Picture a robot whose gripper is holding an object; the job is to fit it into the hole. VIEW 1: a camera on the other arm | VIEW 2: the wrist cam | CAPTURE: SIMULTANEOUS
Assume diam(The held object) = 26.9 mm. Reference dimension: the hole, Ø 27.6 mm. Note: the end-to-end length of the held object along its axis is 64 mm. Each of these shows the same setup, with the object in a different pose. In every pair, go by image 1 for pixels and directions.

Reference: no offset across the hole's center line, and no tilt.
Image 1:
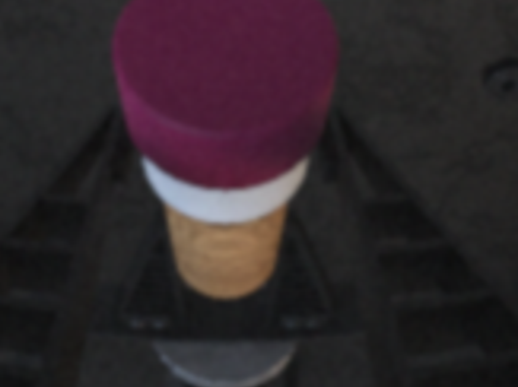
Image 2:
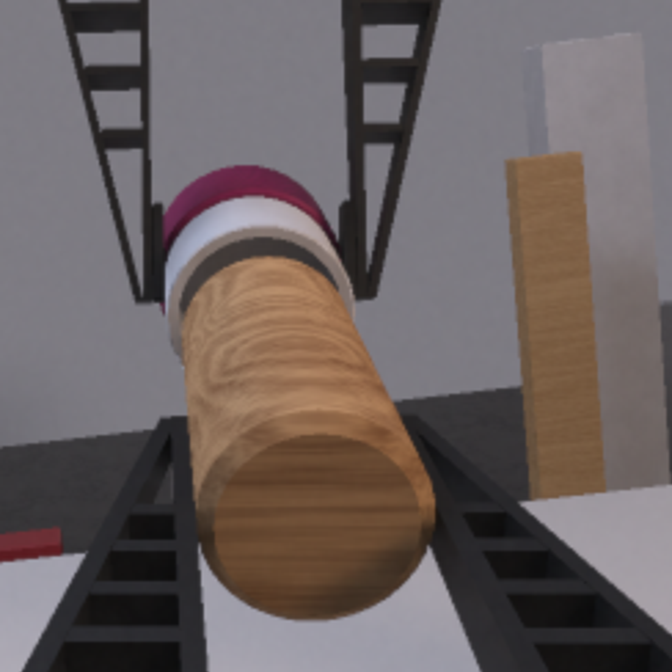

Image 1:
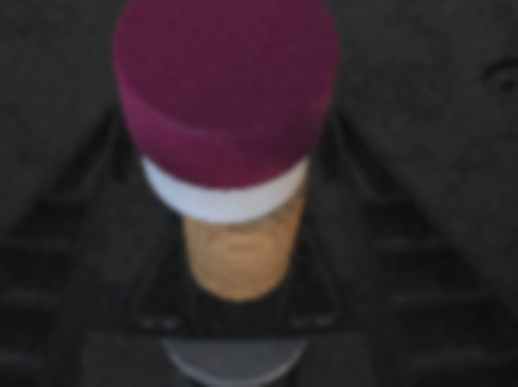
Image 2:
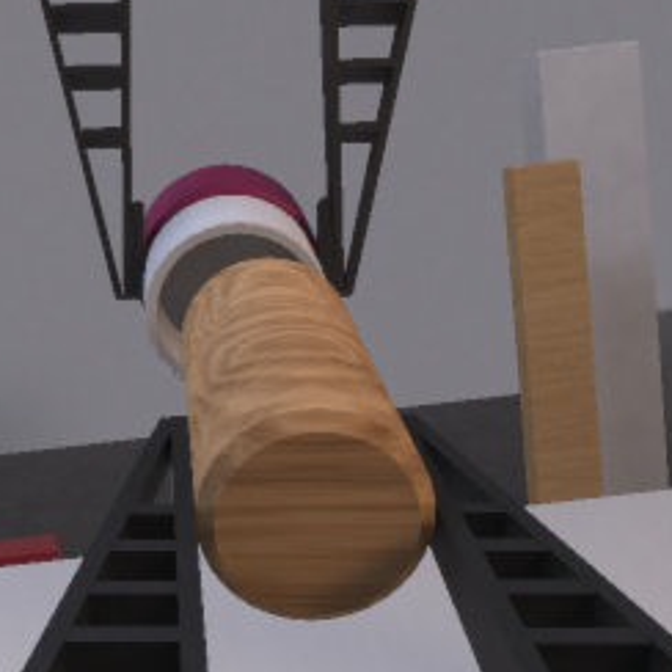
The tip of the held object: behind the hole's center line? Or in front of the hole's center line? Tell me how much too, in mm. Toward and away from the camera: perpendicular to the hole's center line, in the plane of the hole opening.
behind, 0.3 mm

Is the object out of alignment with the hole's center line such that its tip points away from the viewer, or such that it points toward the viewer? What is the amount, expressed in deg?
0°
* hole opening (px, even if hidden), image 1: [225, 152]

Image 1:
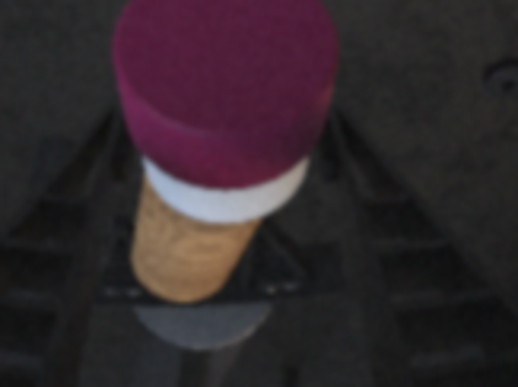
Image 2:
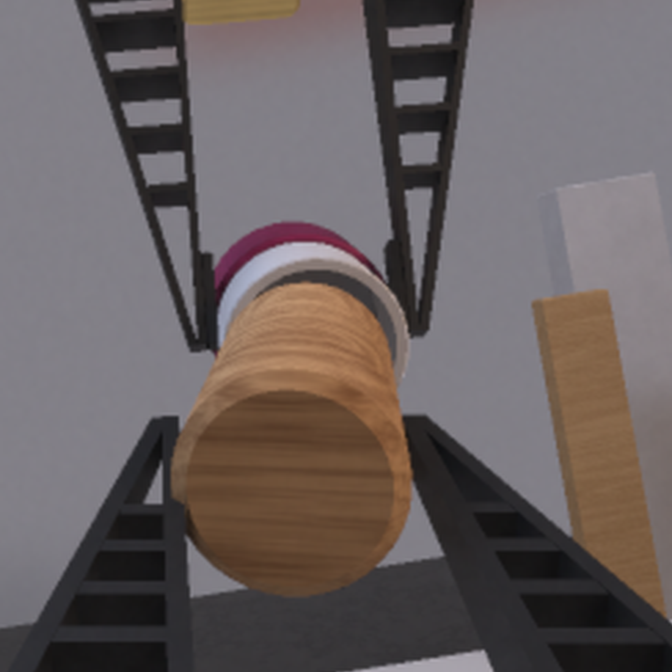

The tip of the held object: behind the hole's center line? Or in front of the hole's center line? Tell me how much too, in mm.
in front, 0.2 mm

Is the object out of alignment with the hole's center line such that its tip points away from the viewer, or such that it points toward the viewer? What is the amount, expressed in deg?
away, 1°
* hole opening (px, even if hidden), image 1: [225, 152]

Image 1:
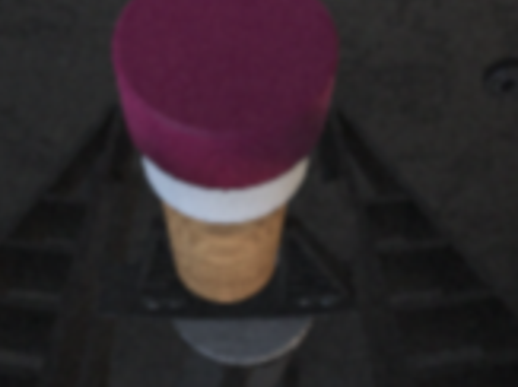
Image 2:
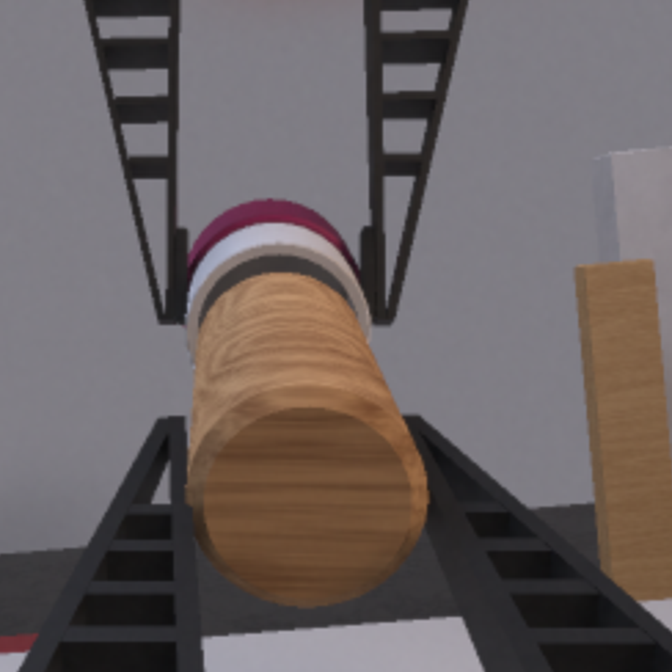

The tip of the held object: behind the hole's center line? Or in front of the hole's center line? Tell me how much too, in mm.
in front, 0.1 mm

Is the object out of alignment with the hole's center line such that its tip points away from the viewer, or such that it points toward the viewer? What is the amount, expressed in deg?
0°
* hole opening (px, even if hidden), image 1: [225, 152]

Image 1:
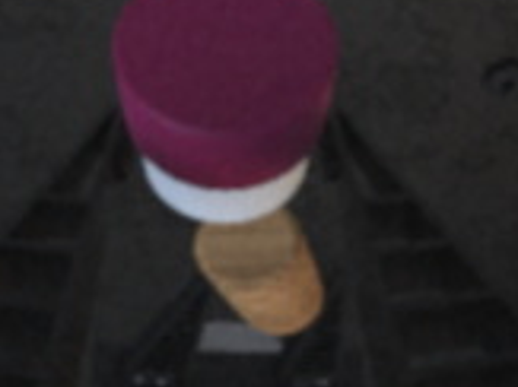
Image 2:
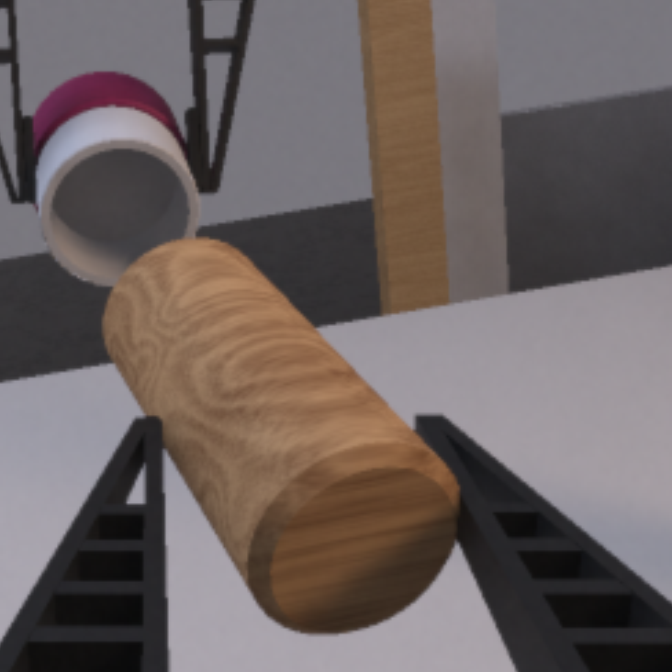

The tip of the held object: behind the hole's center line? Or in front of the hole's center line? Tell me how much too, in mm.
in front, 3.1 mm

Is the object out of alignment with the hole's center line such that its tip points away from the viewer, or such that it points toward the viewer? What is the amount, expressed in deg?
0°
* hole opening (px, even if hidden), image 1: [225, 152]
